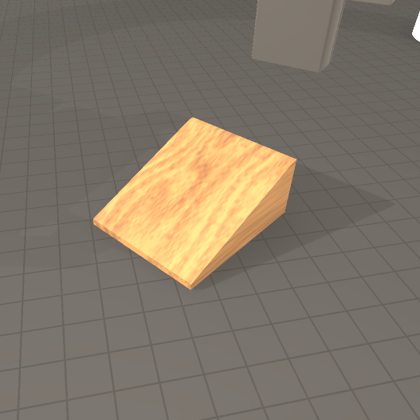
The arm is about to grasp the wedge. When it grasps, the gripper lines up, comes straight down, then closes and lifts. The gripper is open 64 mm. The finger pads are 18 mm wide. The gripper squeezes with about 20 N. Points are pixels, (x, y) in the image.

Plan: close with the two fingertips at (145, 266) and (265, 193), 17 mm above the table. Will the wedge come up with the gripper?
No.
